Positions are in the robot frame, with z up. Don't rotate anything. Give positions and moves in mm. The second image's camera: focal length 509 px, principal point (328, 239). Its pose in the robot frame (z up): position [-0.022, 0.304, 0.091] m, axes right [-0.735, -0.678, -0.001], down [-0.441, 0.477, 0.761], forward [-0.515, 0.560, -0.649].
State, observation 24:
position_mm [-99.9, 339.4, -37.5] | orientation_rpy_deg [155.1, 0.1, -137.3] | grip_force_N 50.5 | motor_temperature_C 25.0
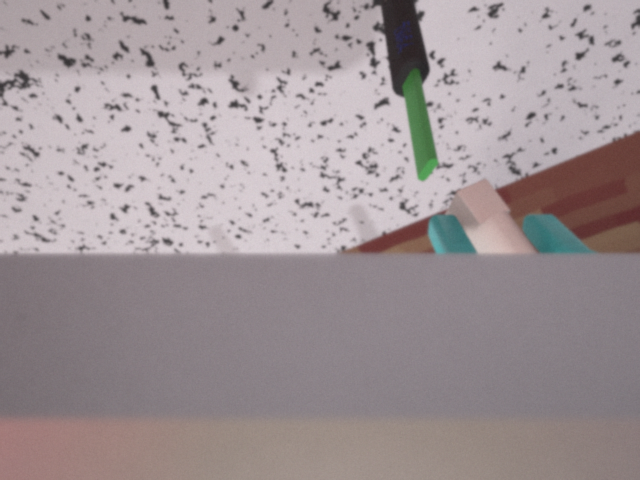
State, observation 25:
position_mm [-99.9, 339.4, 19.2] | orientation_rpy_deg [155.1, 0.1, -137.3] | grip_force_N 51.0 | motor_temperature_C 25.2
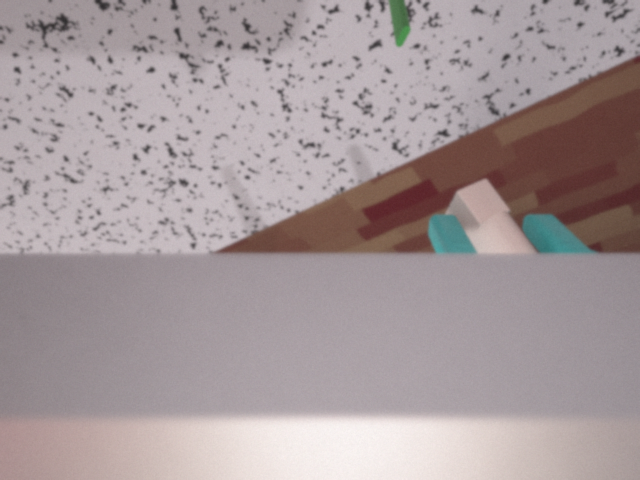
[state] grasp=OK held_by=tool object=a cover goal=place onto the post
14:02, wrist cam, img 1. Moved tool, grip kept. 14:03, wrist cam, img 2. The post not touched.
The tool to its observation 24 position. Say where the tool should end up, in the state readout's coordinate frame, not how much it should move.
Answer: [-99.9, 339.4, -37.5]
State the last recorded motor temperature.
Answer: 25.2 C
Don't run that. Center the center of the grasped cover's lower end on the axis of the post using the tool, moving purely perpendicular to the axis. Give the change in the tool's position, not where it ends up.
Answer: [6.6, 3.0, 0.0]
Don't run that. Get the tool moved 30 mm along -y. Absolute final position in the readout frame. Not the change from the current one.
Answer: [-99.9, 309.4, 19.2]
